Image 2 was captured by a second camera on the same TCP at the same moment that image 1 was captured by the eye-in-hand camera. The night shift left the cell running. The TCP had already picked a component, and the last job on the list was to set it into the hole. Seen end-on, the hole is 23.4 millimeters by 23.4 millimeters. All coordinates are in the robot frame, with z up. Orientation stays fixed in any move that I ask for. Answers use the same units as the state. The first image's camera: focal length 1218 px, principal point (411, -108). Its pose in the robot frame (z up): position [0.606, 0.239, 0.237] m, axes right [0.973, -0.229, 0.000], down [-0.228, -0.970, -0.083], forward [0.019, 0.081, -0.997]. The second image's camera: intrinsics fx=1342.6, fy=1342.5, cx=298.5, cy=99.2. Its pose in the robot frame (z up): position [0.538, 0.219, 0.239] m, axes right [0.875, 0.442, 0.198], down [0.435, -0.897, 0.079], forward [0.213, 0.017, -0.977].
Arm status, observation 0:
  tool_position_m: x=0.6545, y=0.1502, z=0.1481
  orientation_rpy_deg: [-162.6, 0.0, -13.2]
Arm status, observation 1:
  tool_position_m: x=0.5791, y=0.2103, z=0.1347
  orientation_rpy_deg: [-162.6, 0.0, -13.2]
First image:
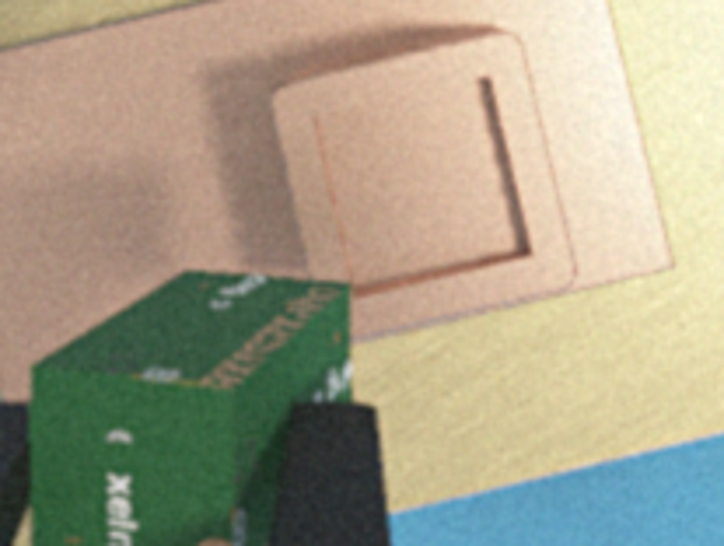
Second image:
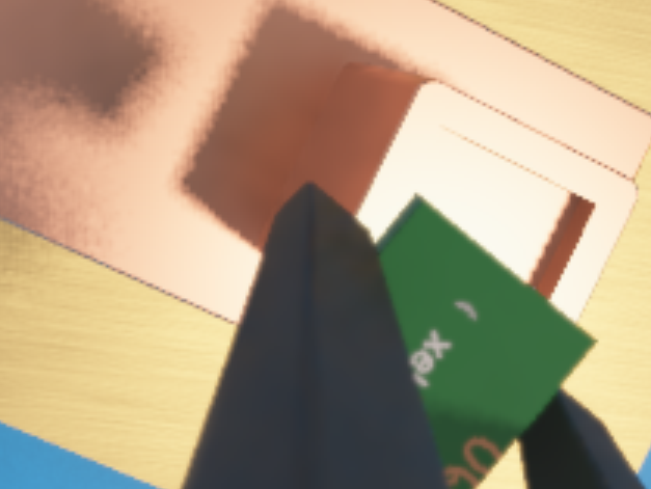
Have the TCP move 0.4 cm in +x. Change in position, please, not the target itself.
x=0.0040, y=0.0000, z=0.0000

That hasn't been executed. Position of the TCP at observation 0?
x=0.6545, y=0.1502, z=0.1481
